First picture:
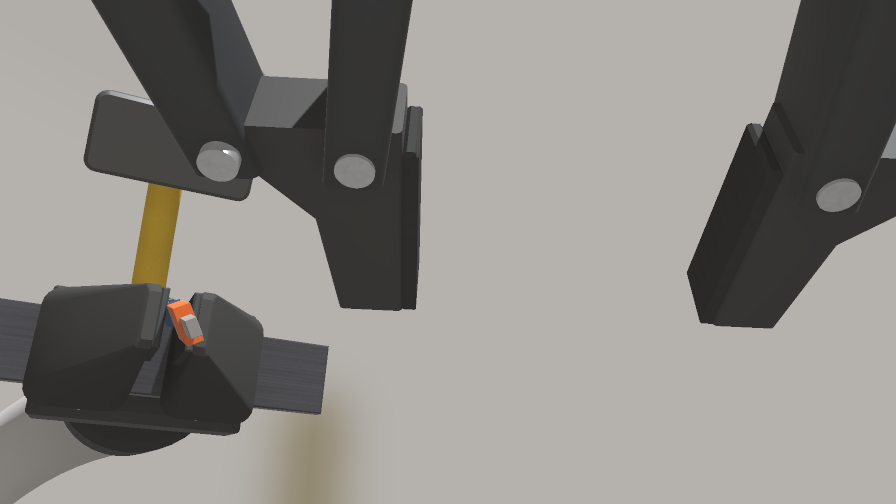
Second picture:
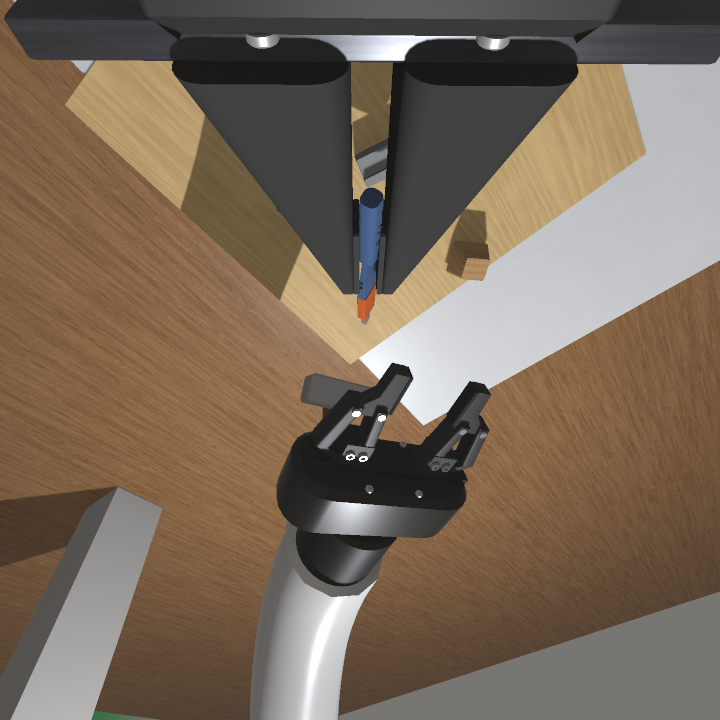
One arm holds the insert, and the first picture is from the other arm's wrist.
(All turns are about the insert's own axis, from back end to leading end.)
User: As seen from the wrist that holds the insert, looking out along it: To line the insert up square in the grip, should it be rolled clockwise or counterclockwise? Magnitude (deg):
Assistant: counterclockwise, 30°

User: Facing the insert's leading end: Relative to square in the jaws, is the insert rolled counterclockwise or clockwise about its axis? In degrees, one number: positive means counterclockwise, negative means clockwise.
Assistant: 30

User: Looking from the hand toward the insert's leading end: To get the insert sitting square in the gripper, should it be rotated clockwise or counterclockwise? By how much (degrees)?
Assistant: counterclockwise, 30°
